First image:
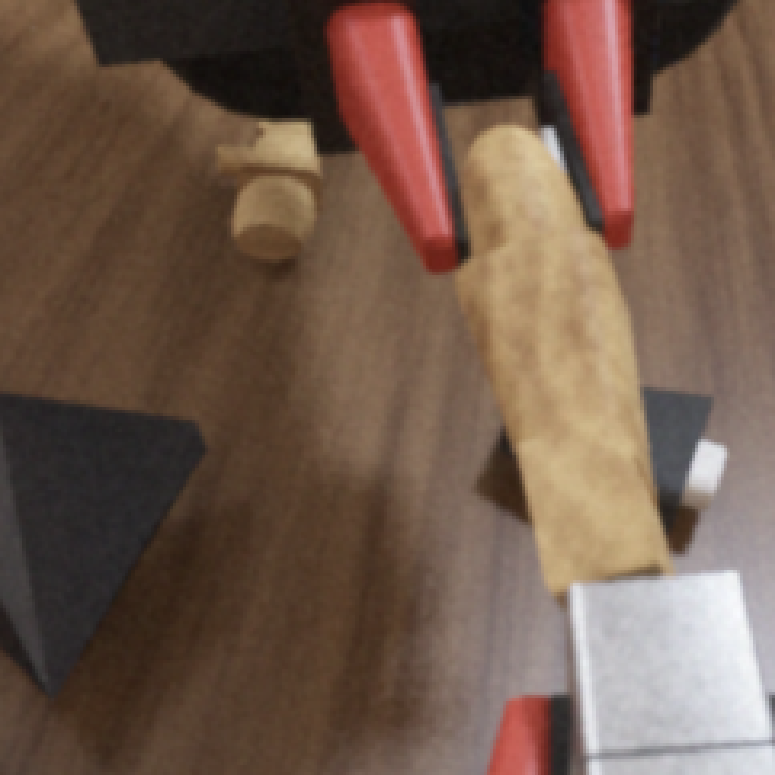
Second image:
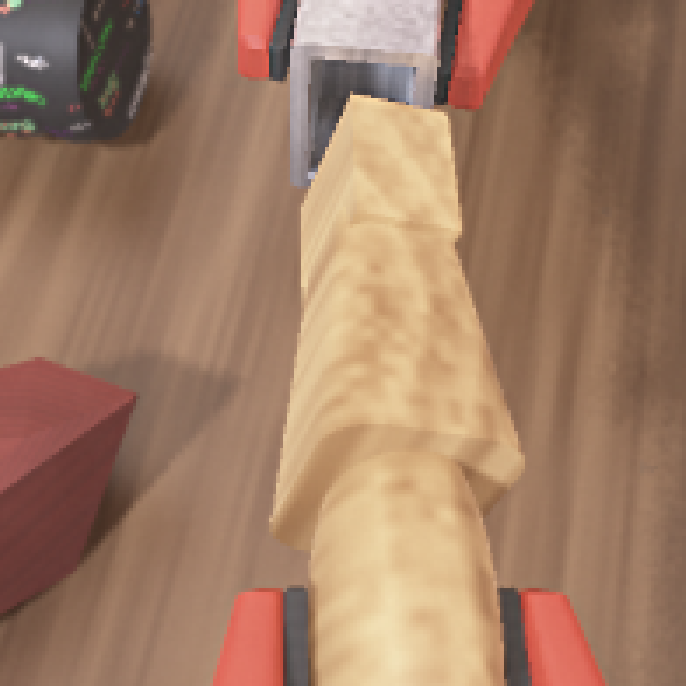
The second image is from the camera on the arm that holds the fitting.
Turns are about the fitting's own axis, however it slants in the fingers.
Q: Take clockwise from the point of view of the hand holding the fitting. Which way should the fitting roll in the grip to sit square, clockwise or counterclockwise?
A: counterclockwise

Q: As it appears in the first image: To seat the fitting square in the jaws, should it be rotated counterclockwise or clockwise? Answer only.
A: clockwise

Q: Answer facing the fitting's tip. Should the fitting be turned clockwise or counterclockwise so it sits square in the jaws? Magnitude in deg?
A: 15 deg clockwise
